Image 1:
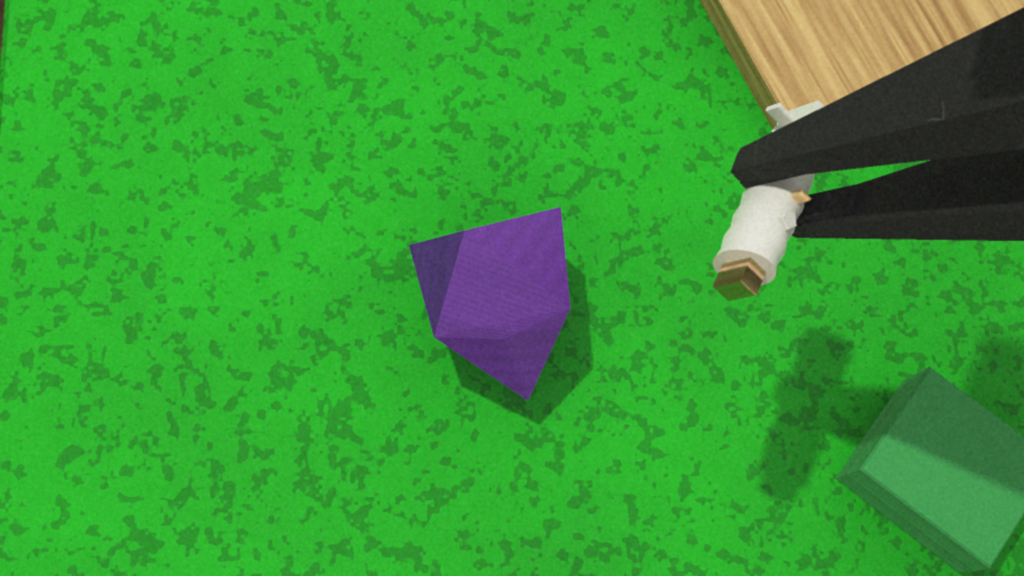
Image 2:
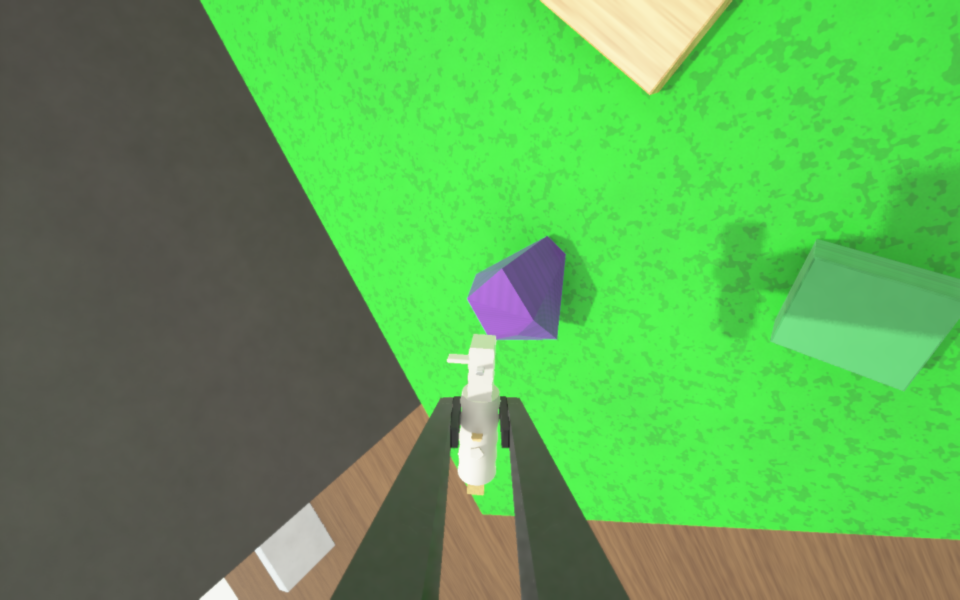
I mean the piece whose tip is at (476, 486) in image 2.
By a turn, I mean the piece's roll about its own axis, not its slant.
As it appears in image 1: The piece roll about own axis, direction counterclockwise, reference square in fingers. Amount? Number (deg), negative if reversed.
5
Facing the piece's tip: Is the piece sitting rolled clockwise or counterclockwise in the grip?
Counterclockwise
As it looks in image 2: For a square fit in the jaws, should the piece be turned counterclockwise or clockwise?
Counterclockwise
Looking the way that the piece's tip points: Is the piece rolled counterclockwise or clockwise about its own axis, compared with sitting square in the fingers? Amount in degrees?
Clockwise, 5°
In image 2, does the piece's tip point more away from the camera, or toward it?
Away
